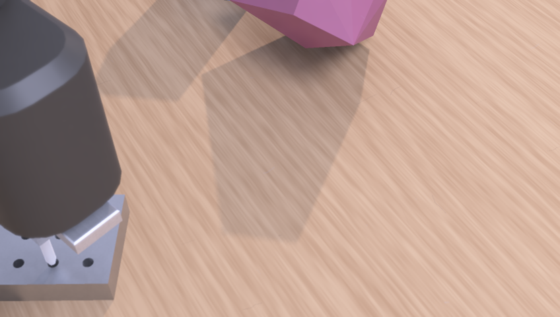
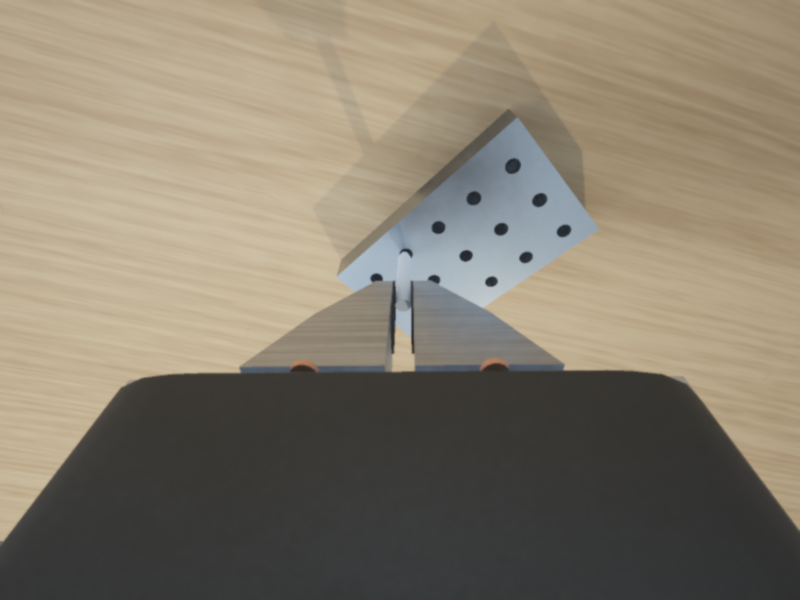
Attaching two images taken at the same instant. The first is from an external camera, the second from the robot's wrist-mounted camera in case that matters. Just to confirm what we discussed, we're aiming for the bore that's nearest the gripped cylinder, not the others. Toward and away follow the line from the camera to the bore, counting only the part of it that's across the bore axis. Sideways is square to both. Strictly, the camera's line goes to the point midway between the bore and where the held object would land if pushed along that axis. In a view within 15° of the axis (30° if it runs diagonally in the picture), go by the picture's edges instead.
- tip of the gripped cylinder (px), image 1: x=52, y=262
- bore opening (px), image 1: x=53, y=262
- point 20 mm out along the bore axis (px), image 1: x=40, y=234
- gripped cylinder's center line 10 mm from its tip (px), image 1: x=46, y=247
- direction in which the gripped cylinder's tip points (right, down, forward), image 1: [0.03, 0.68, 0.73]
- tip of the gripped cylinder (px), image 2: x=404, y=255
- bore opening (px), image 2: x=406, y=254
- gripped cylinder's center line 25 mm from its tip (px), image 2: x=403, y=298
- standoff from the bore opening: 1.4 mm
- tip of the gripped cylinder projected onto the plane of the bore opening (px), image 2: x=404, y=253
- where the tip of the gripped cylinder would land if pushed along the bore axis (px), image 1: x=53, y=264
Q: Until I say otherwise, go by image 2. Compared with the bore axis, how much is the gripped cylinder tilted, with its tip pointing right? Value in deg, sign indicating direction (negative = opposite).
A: 0
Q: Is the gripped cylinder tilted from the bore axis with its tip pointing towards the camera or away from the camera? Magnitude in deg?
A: towards, 1°
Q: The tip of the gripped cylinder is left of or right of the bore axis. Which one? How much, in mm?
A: left, 0.6 mm
